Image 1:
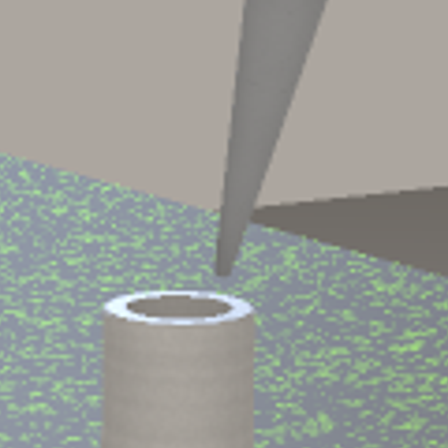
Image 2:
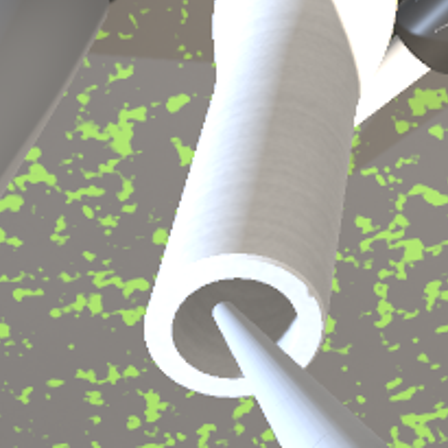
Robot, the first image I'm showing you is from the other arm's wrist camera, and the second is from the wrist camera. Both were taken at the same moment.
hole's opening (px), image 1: (179, 307)
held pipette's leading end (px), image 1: (222, 271)
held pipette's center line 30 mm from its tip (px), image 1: (268, 69)
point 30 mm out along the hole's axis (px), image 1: (182, 61)
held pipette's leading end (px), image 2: (222, 310)
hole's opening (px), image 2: (235, 328)
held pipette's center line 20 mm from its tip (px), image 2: (298, 407)
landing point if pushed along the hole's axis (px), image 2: (228, 286)
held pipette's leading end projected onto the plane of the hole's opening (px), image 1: (221, 304)
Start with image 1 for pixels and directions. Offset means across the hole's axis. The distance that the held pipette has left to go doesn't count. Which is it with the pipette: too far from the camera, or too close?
Too far from the camera, 1.7 mm.
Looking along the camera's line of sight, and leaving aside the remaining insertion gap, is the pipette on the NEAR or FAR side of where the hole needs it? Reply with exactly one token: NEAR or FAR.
FAR
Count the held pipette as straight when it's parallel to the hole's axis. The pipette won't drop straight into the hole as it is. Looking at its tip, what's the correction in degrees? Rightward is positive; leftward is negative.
+9.2°
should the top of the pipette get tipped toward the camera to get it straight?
no
